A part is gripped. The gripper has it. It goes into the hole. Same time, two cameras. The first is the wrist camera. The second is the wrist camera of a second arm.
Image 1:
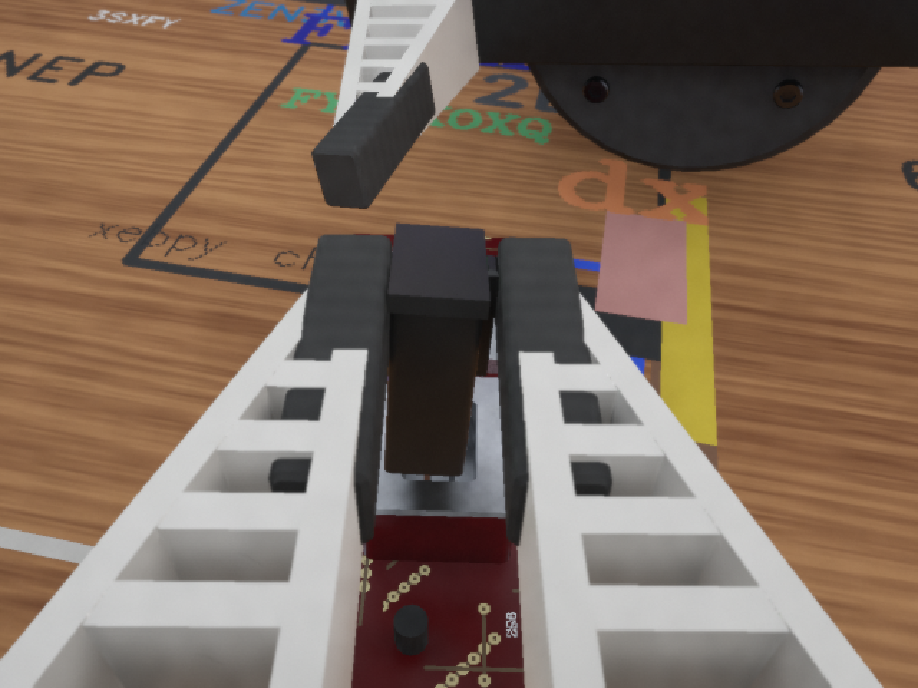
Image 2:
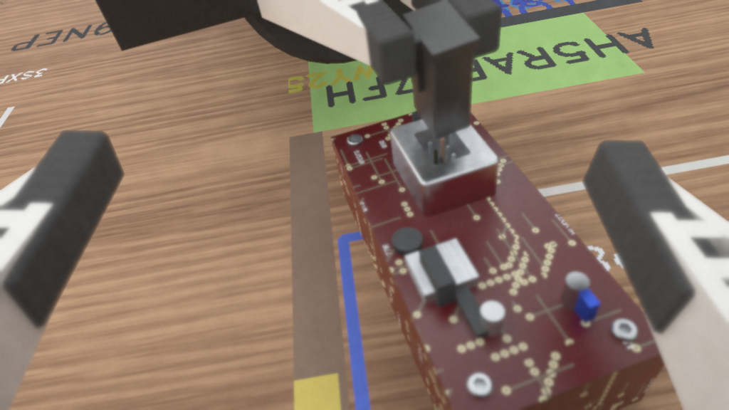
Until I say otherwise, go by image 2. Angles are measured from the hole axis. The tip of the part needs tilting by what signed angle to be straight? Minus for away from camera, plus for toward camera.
+9°
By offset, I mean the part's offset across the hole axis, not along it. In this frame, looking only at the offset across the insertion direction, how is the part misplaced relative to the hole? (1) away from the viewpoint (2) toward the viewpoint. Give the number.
1
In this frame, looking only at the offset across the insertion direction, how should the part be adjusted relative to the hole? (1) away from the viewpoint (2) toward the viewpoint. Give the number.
2
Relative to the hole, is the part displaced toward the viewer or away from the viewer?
Away from the viewer
